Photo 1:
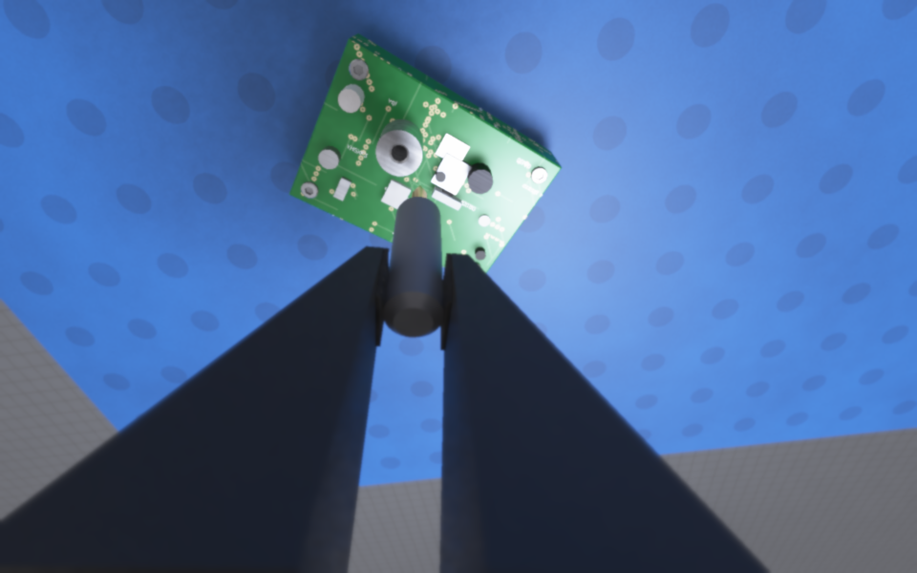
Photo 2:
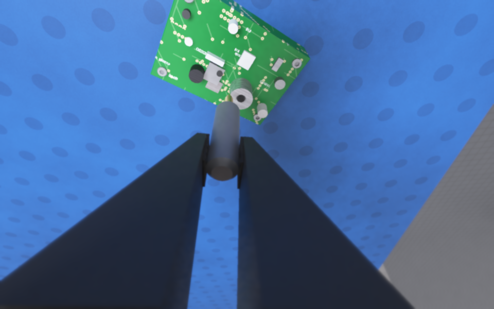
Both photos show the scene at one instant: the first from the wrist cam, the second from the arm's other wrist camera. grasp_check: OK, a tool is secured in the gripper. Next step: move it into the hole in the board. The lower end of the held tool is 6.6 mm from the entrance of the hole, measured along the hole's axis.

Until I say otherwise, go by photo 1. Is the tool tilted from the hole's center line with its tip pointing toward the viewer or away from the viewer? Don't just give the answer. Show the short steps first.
If it were straight, the tool would be seen about 21° from end-on
It's seen about 24° from end-on
Its rear end leans 24 - 21 = 3° away from the viewer, so its tip points toward the viewer
Answer: toward
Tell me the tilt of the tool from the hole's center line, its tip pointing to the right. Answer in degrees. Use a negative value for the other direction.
-2
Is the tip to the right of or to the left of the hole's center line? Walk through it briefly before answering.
Tip at x=420, y=186, hole at x=399, y=153
Gap along the axis ≈ 6.6 mm
Pushed straight in, it lands at x=420, y=177
Its miss has a component of 25.6 px to the right
Scale that way ≈ 3.51 px/mm
Offset = 25.6 / 3.51 = 7.3 mm
Answer: right
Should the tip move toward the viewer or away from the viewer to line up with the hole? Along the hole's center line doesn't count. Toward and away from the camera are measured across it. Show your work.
Photo 1: tip at x=420, y=186, hole at x=399, y=153
Photo 2: tip at x=229, y=93, hole at x=240, y=99
Let g be the gap along the axis, d the offset away from photo 1's camera, and s the offset to the right in photo 1
s ≈ 7.3 mm
In photo 1 it looks 6.7 mm out along the axis: 0.31 g + 0.95 d - 0.09 s = 6.7
In photo 2 it looks -2.7 mm out along the axis: 0.51 g - 0.84 d - 0.2 s = -2.7
Solving: g = 6.7 mm, d = 5.6 mm
Answer: toward
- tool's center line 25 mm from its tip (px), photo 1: x=417, y=230
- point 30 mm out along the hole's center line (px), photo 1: x=388, y=194
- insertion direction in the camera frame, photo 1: [-0.03, -0.56, 0.83]
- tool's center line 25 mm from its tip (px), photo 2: x=227, y=120
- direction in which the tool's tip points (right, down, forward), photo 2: [-0.01, -0.65, 0.76]
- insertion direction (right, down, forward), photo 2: [-0.03, -0.69, 0.72]
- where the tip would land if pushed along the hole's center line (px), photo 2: x=229, y=87
